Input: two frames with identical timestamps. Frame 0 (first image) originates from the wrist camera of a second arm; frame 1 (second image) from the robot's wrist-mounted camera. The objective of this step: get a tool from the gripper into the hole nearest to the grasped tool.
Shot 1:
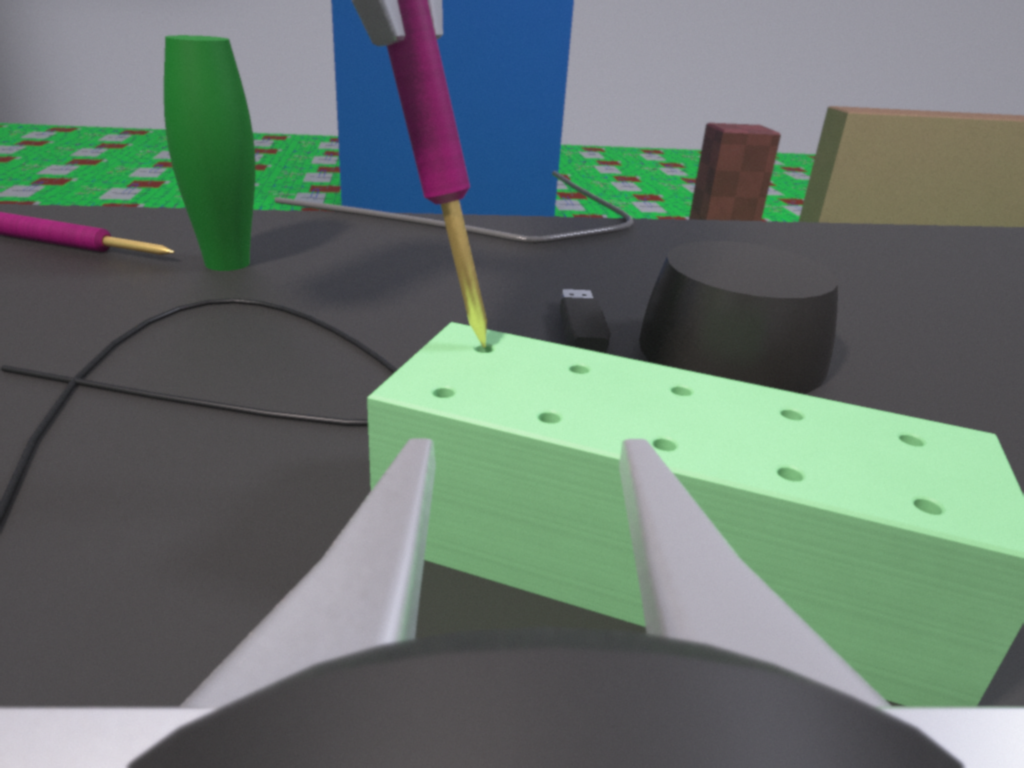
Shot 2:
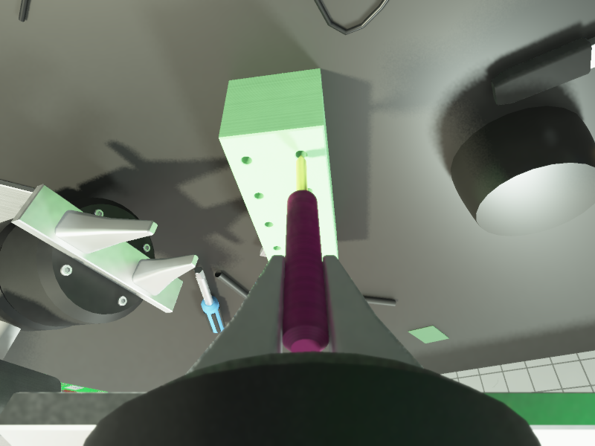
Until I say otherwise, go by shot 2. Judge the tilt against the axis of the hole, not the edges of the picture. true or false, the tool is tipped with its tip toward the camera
false
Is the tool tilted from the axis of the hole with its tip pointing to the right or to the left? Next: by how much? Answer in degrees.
0°
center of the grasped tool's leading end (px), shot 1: (484, 347)
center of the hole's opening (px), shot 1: (484, 348)
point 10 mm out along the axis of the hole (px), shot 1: (486, 308)
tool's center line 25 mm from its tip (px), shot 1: (459, 243)
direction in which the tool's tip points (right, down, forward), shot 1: [0.21, 0.92, 0.34]
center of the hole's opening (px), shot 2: (301, 155)
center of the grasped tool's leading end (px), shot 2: (301, 155)
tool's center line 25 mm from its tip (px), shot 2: (301, 185)
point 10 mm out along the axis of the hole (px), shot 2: (301, 172)
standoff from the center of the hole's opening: 0.2 mm
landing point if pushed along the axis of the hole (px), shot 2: (301, 155)
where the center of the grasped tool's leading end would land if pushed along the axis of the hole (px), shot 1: (484, 348)
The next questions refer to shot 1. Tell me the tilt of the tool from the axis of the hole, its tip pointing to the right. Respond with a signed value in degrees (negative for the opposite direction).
15
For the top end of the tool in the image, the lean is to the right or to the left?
left
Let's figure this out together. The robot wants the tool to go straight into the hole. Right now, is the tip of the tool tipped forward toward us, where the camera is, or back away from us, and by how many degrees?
Forward toward us, 9 degrees.
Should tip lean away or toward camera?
away
